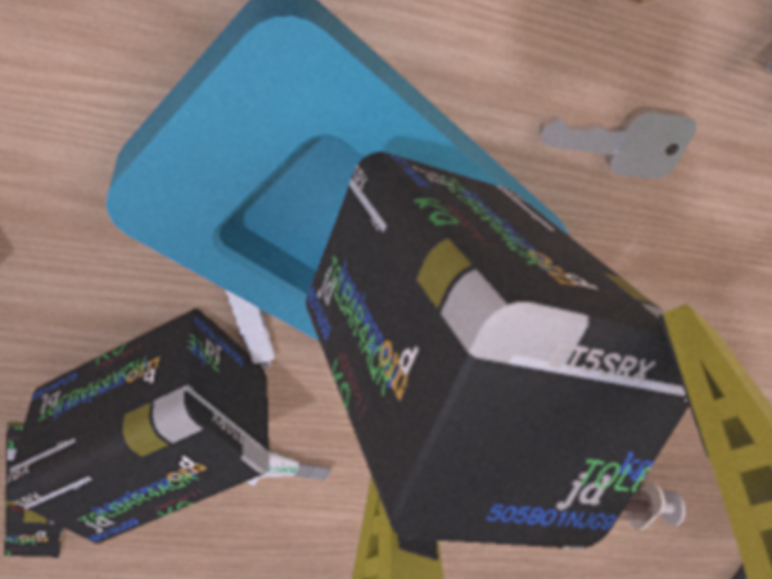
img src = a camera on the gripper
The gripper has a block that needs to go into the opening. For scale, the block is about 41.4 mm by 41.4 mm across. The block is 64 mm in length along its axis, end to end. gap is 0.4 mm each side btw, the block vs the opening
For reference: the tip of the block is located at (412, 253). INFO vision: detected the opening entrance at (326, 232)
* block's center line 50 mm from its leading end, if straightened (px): (464, 443)
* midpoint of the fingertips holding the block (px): (527, 388)
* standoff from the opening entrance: 22.6 mm
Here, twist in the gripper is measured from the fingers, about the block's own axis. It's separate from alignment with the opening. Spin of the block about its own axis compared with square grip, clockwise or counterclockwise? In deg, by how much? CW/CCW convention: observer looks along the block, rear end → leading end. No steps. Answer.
counterclockwise, 22°
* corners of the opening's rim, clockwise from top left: (209, 241), (322, 132), (439, 223), (330, 312)
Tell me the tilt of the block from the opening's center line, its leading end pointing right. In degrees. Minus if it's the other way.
-11
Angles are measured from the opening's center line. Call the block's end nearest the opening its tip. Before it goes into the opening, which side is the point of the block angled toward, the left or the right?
It's angled toward the left.
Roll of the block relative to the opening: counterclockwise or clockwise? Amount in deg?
counterclockwise, 21°
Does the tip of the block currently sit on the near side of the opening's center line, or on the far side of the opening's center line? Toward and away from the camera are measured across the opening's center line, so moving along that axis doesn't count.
near side
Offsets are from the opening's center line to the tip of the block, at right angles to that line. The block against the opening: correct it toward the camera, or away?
away
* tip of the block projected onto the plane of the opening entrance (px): (396, 194)
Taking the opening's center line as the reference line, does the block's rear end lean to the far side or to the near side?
near side
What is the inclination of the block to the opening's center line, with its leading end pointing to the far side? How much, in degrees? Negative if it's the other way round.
12
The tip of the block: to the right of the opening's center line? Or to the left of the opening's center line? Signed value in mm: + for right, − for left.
19.4
